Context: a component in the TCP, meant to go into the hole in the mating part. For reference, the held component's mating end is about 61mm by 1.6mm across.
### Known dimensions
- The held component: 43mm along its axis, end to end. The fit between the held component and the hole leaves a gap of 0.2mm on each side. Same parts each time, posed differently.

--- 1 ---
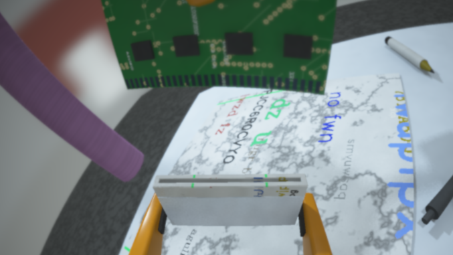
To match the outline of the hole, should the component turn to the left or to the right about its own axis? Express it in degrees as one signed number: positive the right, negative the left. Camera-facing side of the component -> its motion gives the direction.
11.7
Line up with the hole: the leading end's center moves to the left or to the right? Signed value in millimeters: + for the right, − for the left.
1.9
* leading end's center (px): [213, 85]
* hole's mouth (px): [228, 180]
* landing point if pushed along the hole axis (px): [224, 184]

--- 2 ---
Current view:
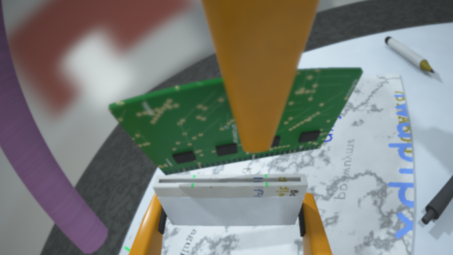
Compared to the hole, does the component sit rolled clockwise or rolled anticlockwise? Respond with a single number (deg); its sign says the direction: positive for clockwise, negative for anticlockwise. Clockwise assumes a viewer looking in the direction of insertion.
-9.9
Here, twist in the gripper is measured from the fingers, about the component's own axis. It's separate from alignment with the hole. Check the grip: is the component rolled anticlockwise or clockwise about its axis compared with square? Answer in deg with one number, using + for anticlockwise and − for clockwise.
-1.2
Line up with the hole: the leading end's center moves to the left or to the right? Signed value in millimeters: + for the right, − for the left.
-6.5
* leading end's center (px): [243, 159]
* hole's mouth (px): [228, 180]
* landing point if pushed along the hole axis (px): [244, 180]

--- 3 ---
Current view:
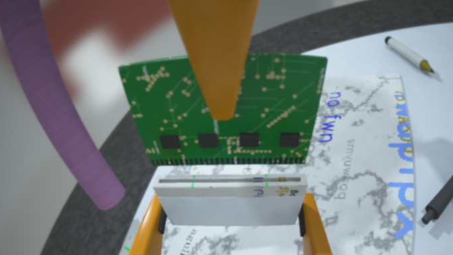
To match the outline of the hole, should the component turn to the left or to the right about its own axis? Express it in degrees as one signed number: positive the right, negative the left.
0.0
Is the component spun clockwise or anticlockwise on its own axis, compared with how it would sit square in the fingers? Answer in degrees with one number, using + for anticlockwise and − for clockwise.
0.0
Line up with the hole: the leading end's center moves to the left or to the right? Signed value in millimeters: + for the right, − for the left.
0.0
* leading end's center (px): [226, 163]
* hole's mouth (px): [228, 180]
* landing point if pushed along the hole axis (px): [228, 180]

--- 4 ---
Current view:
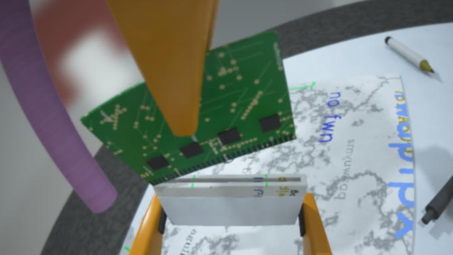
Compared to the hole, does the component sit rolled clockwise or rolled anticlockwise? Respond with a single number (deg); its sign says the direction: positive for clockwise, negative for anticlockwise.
-8.8
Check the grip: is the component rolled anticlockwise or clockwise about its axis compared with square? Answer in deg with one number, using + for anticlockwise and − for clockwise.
7.4
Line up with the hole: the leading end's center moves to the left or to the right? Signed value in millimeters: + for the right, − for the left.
2.8
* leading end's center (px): [219, 162]
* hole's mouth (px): [228, 180]
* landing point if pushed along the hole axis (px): [221, 180]

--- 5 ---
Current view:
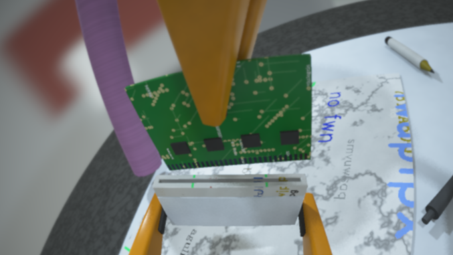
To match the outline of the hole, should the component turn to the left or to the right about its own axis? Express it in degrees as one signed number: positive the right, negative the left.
4.0
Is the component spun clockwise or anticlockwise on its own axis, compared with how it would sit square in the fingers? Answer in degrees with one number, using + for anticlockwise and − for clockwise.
15.7
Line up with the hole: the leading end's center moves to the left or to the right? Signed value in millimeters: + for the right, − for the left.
-3.5
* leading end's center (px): [235, 164]
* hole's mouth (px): [228, 180]
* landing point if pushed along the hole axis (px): [236, 172]

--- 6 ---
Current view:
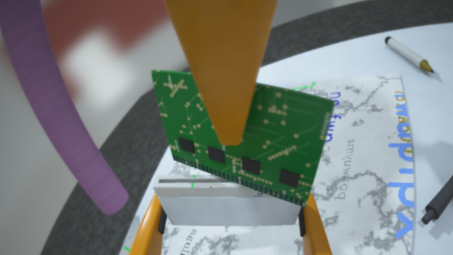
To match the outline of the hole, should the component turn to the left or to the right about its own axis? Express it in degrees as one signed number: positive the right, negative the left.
26.2
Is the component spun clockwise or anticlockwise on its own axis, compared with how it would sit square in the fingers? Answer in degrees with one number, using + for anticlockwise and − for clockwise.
-26.2
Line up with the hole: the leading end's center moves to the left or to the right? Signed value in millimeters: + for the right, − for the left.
-1.8
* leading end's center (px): [232, 180]
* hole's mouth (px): [228, 180]
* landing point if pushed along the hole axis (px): [233, 184]

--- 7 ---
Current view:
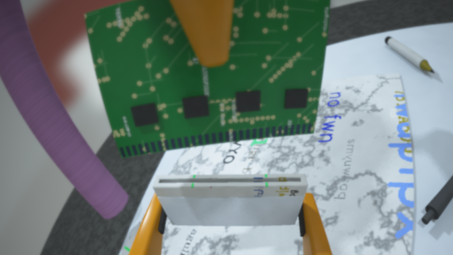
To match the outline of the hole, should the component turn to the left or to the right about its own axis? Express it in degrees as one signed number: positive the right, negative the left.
-11.4
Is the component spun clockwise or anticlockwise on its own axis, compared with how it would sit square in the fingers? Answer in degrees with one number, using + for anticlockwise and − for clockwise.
8.5
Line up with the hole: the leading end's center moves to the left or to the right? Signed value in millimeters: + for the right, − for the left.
1.8
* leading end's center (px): [219, 142]
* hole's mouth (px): [228, 180]
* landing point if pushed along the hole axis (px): [226, 198]

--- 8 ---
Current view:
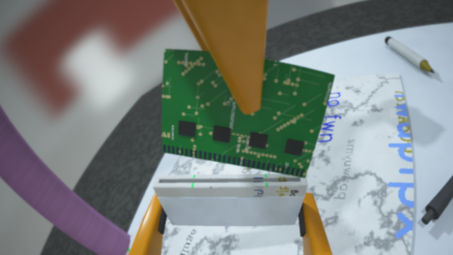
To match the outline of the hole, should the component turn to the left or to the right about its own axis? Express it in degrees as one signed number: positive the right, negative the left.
7.7
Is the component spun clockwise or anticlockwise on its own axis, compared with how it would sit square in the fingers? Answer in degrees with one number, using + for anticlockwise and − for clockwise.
-30.0
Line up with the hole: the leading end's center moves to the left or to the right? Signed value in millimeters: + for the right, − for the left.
-2.2
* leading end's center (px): [232, 164]
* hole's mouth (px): [228, 180]
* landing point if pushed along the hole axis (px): [233, 173]
